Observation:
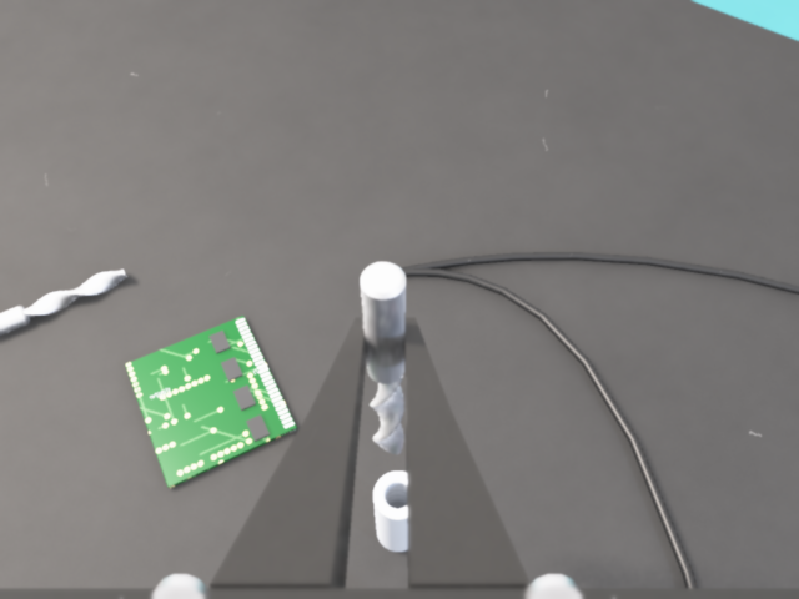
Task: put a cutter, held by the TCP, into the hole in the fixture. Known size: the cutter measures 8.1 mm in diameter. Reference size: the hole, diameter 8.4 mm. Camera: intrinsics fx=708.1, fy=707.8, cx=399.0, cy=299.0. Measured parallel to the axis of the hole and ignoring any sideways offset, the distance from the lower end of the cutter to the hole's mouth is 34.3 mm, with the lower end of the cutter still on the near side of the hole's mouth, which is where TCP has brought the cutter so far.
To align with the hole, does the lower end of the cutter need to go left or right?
Right
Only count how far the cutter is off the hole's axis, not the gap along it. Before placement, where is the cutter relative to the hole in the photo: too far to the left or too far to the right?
It's too far to the left.
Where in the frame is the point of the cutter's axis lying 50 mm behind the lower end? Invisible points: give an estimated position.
[385, 350]
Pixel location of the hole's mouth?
[397, 494]
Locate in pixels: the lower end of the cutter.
[388, 444]
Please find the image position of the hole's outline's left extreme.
[384, 495]
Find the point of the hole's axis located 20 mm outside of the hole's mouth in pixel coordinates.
[397, 470]
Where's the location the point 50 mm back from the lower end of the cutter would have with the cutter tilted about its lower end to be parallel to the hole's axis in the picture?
[385, 350]
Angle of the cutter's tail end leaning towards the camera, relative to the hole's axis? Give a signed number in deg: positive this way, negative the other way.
0
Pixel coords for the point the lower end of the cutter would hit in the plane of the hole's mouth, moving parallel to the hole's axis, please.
[389, 488]
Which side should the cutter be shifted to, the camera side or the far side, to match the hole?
The camera side, 1.9 mm.
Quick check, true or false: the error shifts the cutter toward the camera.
False
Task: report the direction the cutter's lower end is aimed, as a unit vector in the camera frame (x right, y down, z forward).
[0.00, 0.56, 0.83]
